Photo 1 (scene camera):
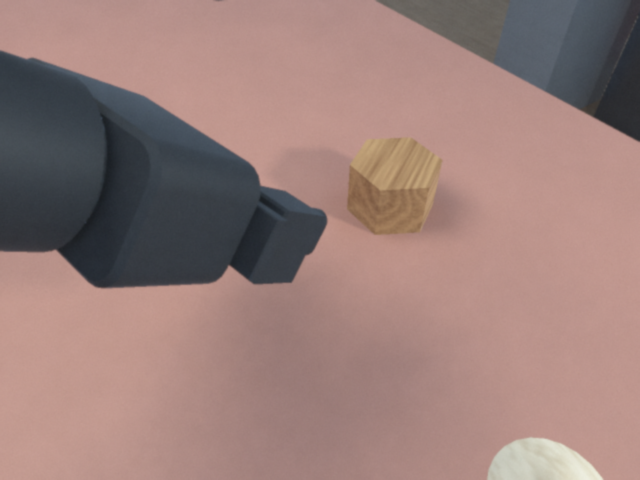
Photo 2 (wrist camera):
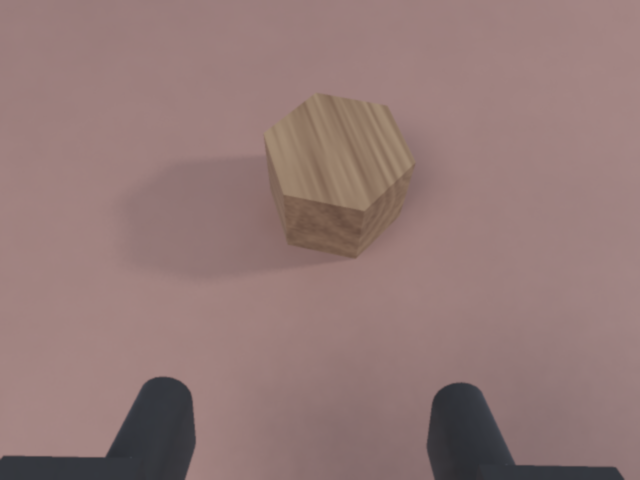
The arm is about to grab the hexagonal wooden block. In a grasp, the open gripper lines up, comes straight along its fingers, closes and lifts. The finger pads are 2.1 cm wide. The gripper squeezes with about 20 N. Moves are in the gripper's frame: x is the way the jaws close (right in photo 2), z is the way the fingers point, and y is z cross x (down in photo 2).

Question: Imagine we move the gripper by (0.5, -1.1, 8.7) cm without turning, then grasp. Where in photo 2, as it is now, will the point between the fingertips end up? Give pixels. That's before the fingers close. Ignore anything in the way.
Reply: (331, 227)

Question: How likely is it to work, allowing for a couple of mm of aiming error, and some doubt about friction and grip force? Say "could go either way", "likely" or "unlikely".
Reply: could go either way

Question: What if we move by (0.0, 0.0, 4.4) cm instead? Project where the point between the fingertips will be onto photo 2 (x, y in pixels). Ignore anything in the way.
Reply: (314, 313)

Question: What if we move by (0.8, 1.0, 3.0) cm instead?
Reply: (344, 371)

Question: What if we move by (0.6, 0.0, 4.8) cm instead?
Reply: (336, 306)

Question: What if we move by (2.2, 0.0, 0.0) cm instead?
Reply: (419, 422)

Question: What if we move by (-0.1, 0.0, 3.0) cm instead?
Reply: (309, 339)

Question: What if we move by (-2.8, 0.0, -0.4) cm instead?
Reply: (168, 432)

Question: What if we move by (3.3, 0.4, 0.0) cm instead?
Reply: (467, 439)

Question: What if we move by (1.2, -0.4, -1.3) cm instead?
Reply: (379, 454)
